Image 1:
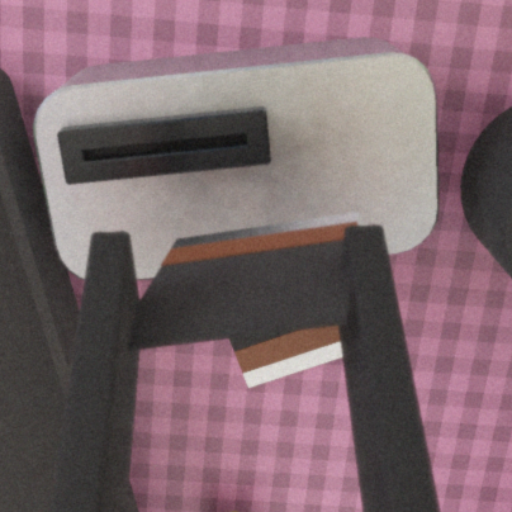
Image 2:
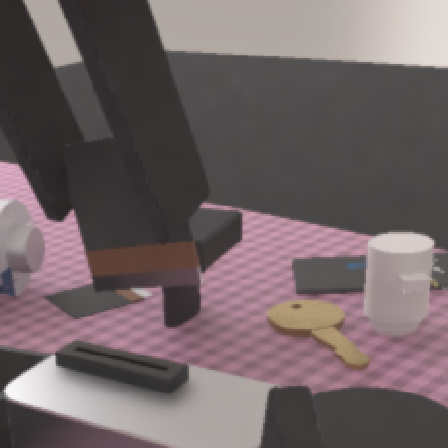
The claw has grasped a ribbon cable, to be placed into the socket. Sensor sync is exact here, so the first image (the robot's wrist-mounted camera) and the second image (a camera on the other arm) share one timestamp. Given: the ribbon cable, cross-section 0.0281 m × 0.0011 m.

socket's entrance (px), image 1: [164, 148]
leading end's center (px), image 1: [266, 228]
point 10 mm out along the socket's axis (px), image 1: [160, 161]
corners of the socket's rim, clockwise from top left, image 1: [81, 151], [246, 134], [247, 145], [83, 162]
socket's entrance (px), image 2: [119, 358]
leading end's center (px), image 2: [147, 287]
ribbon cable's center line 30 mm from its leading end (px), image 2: [115, 157]
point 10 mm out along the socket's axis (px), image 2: [116, 322]
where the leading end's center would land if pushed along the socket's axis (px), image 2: [153, 384]
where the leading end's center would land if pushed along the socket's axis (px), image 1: [260, 186]

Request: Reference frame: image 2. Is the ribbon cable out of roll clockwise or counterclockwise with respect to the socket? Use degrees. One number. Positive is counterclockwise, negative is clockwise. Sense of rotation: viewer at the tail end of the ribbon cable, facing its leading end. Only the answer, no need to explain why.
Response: 6.4

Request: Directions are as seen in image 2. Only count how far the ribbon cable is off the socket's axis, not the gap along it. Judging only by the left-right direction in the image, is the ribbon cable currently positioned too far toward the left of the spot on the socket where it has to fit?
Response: No

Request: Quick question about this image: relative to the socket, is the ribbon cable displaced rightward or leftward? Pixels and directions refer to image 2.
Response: It's displaced rightward.

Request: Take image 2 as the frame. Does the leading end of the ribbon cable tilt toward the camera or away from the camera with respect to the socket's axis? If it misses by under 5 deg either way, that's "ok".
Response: ok

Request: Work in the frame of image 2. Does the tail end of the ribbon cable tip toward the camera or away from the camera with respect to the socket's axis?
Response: away

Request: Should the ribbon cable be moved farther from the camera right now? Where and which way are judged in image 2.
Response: Yes

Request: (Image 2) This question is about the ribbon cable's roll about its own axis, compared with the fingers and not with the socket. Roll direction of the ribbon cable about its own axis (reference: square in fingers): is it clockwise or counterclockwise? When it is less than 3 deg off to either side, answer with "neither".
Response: counterclockwise

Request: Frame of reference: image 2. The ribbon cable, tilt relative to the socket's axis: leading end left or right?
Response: right

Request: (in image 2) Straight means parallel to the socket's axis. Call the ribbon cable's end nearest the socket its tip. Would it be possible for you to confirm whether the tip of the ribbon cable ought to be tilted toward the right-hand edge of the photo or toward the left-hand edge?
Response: It ought to be tilted toward the left-hand edge.
